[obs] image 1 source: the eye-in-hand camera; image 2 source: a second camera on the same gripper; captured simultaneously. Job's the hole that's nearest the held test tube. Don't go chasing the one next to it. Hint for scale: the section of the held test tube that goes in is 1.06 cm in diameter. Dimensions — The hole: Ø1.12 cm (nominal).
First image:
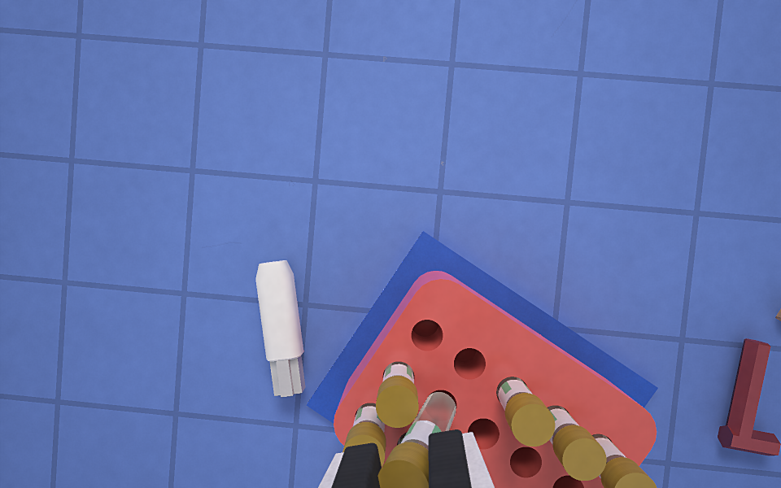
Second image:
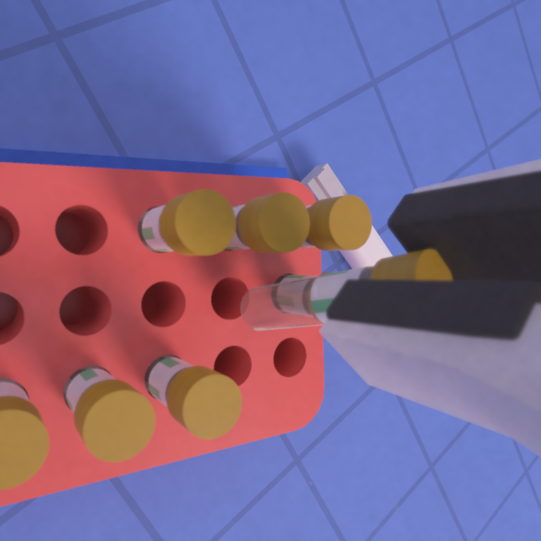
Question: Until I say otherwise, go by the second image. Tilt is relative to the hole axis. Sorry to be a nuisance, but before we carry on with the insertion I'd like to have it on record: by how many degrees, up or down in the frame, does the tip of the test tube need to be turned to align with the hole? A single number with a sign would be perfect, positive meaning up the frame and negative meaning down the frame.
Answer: +11.5°
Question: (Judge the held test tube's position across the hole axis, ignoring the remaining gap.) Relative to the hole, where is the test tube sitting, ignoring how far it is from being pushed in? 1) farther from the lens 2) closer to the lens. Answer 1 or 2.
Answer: 1
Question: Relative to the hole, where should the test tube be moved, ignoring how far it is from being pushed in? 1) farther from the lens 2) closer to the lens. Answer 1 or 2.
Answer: 2
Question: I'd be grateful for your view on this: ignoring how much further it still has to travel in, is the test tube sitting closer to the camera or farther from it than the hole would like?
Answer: farther
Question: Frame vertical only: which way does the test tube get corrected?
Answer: Toward the top
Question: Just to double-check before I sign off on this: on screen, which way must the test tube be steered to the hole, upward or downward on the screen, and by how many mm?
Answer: Upward, 2 mm
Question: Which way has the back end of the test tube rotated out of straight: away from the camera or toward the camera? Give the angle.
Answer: Away from the camera, 9.4°
